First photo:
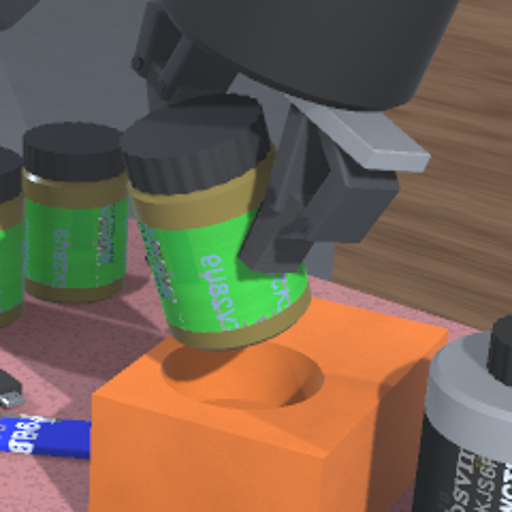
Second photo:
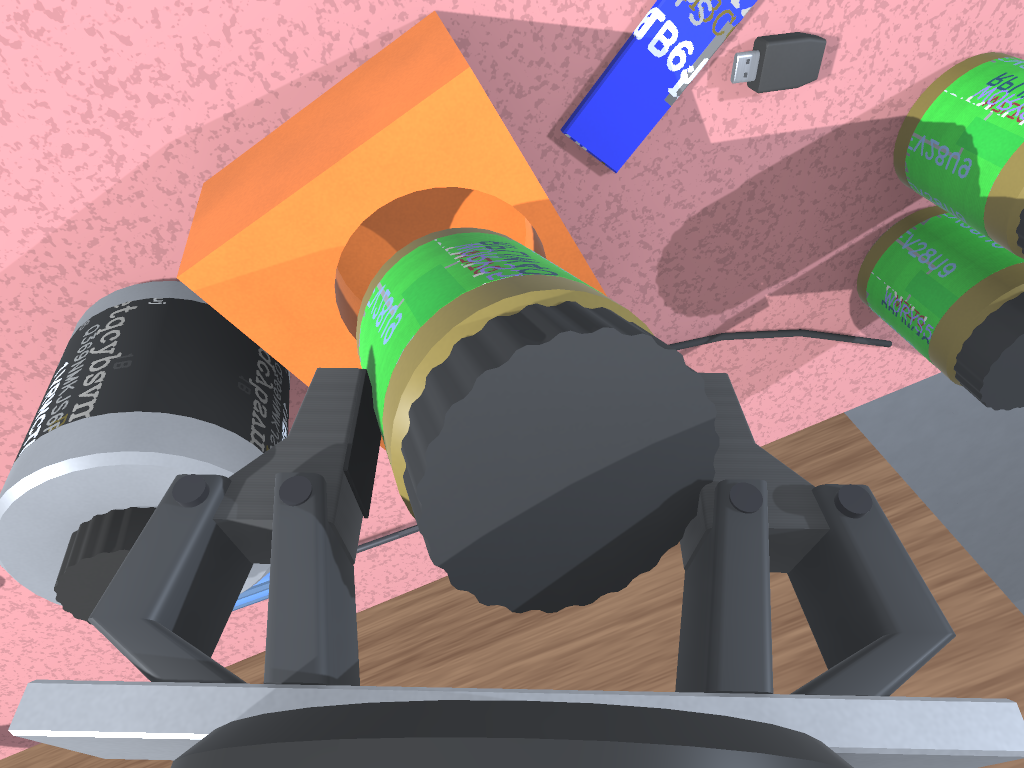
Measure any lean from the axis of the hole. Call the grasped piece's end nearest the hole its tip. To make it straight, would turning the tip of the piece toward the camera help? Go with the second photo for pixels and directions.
Yes
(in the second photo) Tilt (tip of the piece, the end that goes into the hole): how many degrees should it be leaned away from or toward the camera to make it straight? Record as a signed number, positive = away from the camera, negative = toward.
-15.7°
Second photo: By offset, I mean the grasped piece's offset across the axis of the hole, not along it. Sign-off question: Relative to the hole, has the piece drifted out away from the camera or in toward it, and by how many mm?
In toward the camera, 1.4 mm
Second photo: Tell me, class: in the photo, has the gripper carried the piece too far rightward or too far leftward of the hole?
It has carried it too far rightward.
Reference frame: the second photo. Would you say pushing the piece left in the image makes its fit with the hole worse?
No
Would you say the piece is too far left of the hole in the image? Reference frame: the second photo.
No
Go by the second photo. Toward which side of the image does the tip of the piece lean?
Left
